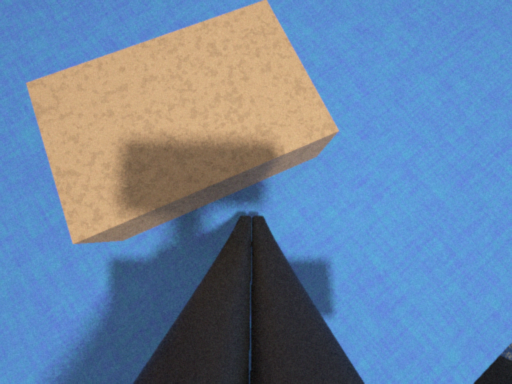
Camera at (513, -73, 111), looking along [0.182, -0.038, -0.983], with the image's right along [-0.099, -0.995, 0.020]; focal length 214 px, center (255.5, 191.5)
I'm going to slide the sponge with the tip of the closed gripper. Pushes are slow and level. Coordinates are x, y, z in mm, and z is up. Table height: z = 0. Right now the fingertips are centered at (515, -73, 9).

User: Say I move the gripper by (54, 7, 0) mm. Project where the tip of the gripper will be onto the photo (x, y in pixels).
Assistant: (228, 123)

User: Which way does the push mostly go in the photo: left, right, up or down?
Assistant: up

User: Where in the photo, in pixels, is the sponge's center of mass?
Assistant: (191, 125)

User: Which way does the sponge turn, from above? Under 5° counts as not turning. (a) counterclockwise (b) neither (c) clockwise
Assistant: a
